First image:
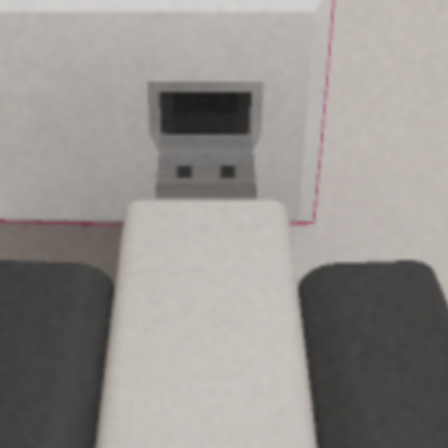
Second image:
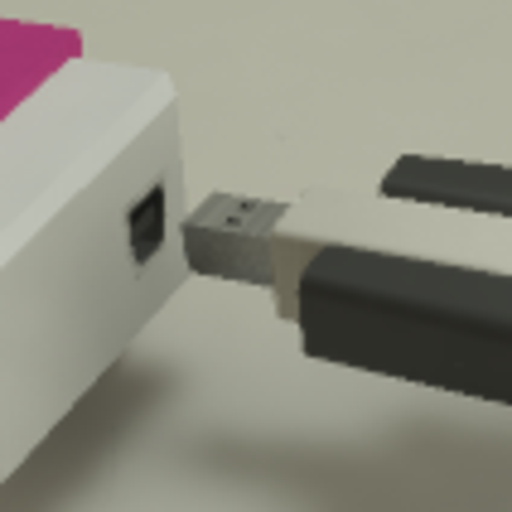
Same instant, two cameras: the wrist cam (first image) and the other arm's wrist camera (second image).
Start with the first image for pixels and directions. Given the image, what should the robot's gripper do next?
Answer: It's lined up and straight, so push it straight in.
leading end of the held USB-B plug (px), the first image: [206, 166]
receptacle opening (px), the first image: [205, 126]
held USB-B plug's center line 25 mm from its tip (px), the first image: [206, 388]
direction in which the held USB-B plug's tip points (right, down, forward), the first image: [0.00, -0.45, 0.89]
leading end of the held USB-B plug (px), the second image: [198, 234]
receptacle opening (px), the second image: [147, 225]
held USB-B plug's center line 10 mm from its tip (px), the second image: [276, 248]
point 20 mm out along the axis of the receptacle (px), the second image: [304, 253]
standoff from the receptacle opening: 6.6 mm
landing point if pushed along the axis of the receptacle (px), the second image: [148, 225]
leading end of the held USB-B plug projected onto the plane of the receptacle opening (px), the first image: [205, 126]
